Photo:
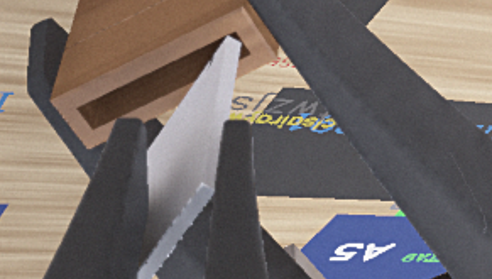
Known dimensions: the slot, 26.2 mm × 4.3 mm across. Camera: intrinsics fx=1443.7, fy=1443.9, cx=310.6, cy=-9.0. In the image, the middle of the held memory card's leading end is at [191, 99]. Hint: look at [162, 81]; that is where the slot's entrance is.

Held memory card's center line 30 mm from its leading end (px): [163, 241]
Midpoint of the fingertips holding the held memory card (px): [185, 162]
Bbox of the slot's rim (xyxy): [75, 30, 251, 130]
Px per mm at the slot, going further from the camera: 6.0
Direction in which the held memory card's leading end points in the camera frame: [0.05, -0.52, 0.86]
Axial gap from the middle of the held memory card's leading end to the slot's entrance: 0.0015 m
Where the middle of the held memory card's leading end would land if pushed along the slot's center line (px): [192, 93]
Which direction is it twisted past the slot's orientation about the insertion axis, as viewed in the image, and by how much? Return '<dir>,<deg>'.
counterclockwise,29
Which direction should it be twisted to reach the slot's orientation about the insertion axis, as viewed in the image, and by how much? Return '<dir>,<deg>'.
clockwise,29
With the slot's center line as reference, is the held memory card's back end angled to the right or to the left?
Left
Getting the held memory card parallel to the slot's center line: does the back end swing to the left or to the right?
Right
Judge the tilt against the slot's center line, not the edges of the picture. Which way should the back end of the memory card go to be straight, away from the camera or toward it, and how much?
Toward the camera, 2 degrees.
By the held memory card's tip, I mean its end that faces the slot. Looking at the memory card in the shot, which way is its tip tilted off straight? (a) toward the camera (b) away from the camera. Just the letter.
a
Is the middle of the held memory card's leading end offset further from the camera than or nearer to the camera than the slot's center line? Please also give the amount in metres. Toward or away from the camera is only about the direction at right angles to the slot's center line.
Further, 0.0012 m
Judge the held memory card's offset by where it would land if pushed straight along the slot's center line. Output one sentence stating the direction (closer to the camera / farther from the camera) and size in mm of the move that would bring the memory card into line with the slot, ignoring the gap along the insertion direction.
Move it 1.2 mm closer to the camera.
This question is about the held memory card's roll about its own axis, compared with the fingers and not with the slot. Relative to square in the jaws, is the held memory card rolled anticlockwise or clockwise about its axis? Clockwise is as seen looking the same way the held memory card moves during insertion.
Clockwise
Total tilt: 3°
